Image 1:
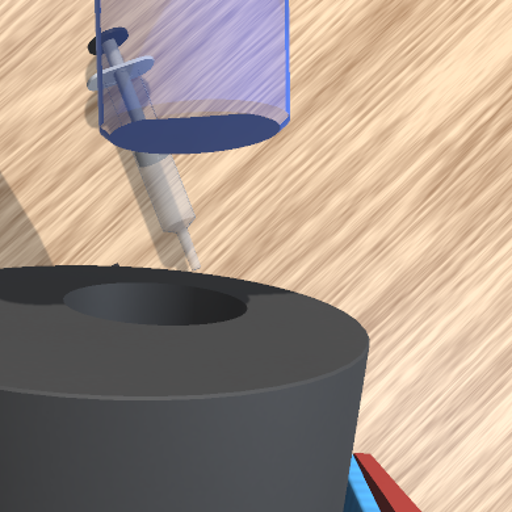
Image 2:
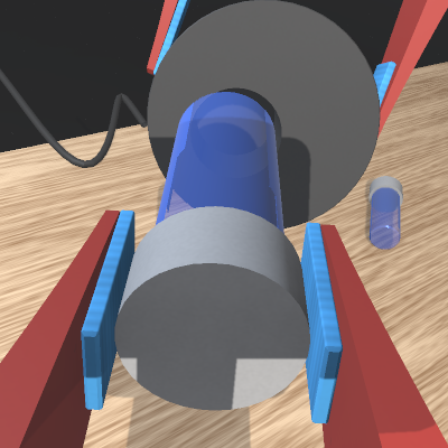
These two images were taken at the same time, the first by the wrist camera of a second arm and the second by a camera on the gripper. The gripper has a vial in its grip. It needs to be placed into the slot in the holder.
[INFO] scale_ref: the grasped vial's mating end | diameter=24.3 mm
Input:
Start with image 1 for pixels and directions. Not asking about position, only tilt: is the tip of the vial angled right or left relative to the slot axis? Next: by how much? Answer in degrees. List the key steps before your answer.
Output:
Tip at (193, 135)
10 mm back along its center line: (191, 54)
If it were straight, that would be at (199, 50)
The difference has a component of 7.1 px left
At about 7.97 px/mm, that's 7.1 / 7.97 = 0.9 mm
Its back end leans asin(0.9 / 10) = 5° that way, so its tip points right
Final answer: 5° right
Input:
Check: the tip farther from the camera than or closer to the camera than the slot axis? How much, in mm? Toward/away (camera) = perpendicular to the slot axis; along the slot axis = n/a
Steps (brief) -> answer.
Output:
Tip at (193, 135), slot at (154, 301)
Gap along the axis ≈ 22.5 mm
Pushed straight in, it lands at (181, 306)
Its miss has a component of 3.3 px closer to the camera
Scale that way ≈ 1.62 px/mm
Offset = 3.3 / 1.62 = 2.0 mm
Final answer: 2.0 mm closer
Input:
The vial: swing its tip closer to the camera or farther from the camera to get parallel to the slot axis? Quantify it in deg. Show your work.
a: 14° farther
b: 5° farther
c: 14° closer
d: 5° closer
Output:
If it were straight, the vial would be seen about 89° from end-on
It's seen about 103° from end-on
Its back end leans 103 - 89 = 14° farther from the camera, so its tip points closer to the camera
Final answer: a
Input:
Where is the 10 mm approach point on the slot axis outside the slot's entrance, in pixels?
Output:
(158, 230)
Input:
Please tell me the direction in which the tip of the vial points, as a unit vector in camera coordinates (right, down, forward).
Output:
[0.03, 0.99, 0.10]
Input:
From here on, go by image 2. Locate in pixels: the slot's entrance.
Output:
(236, 133)
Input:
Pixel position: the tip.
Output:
(226, 136)
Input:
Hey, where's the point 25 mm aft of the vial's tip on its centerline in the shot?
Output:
(222, 186)
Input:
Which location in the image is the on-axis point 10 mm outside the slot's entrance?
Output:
(236, 140)
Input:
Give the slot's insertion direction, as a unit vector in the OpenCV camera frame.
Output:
[0.00, -0.23, 0.97]
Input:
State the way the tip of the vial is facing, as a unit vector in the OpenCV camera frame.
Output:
[0.02, -0.47, 0.88]
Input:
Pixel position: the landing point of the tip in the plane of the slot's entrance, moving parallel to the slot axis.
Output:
(226, 121)
